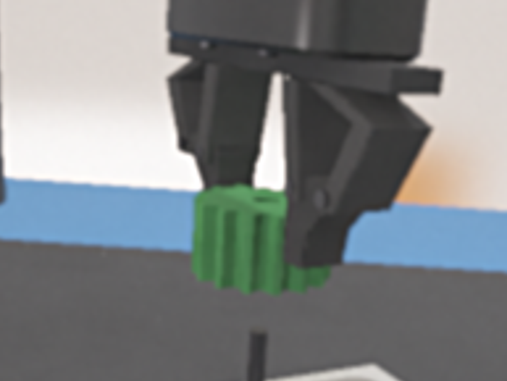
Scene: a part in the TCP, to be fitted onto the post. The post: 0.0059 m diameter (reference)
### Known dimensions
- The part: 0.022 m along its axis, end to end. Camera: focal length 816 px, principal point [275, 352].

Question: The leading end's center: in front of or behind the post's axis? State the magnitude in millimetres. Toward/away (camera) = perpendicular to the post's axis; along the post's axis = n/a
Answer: Can't tell exactly from this view: somewhere between 7.0 mm in front and 3.0 mm behind. I'd look again from closer, or from another side.
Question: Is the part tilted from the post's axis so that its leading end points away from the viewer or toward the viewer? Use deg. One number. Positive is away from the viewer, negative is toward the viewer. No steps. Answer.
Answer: 0
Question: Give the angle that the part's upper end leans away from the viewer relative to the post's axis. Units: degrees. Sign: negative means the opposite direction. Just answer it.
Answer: 0
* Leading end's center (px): [260, 273]
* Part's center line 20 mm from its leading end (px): [265, 207]
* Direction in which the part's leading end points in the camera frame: [-0.07, 0.92, 0.38]
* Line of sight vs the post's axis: 69°
